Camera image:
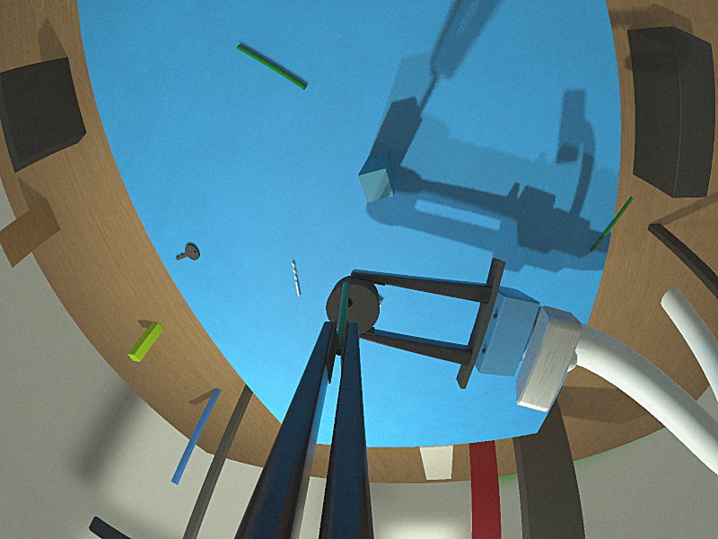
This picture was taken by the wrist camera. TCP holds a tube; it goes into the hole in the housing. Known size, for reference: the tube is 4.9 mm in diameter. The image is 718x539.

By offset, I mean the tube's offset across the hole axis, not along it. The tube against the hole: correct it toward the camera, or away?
away

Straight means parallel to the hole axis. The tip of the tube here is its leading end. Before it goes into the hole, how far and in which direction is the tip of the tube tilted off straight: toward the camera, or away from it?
7° toward the camera

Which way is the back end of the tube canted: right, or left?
It's canted right.
